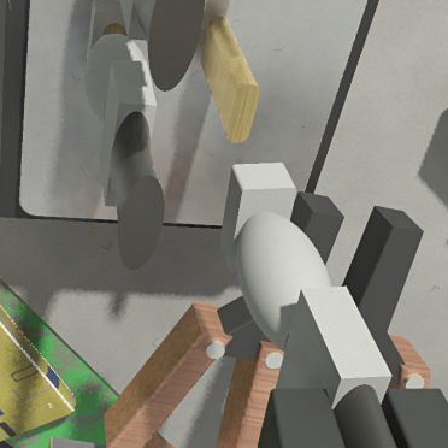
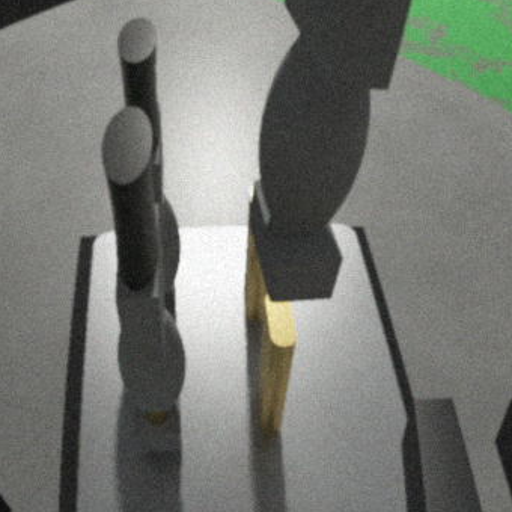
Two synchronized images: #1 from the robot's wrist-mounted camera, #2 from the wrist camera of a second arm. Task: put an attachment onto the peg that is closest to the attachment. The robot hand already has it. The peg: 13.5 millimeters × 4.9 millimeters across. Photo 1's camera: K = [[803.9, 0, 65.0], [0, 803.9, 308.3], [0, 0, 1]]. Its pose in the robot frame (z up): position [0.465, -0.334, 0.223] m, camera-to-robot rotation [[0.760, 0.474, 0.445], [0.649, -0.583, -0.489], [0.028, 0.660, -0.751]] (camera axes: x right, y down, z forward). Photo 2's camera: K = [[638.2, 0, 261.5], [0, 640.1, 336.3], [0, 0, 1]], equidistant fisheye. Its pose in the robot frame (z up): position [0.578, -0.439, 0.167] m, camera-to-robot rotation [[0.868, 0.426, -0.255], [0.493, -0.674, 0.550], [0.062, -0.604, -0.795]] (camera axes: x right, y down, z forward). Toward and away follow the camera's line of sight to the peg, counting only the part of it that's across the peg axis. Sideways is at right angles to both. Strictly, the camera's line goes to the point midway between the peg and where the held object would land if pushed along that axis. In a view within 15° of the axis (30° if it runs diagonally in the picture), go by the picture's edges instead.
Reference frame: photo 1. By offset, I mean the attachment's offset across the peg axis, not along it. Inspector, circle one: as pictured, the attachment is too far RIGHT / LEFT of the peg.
Left

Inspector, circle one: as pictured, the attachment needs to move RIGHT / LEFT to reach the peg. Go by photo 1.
Right

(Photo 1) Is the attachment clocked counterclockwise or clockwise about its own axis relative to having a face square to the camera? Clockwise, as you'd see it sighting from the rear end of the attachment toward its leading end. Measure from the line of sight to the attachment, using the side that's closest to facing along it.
Clockwise

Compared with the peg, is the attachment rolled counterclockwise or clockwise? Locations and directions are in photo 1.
Counterclockwise

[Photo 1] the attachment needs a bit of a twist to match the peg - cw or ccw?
cw

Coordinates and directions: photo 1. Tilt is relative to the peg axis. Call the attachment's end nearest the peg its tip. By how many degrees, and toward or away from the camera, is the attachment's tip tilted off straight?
2 degrees, toward the camera.

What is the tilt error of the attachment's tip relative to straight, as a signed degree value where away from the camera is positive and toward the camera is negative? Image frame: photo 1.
-2°

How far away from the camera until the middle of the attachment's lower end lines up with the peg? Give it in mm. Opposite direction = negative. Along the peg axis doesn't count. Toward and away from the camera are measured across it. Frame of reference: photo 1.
-4.9

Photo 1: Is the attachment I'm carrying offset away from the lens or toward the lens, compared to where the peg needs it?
It's offset away from the lens.
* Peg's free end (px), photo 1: (242, 114)
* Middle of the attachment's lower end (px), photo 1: (250, 204)
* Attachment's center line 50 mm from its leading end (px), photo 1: (334, 400)
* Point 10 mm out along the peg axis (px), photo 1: (252, 138)
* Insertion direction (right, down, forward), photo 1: [-0.03, -0.66, 0.75]
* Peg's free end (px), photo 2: (280, 317)
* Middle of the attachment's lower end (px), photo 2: (288, 257)
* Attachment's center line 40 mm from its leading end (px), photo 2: (334, 23)
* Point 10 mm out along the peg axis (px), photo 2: (285, 283)
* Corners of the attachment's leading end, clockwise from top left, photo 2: (247, 219), (304, 217), (332, 300), (269, 304)
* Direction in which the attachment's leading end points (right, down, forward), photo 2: [-0.11, 0.60, 0.79]
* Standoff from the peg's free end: 23.4 mm
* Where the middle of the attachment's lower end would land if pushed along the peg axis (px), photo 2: (276, 346)
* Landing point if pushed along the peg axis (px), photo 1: (228, 142)
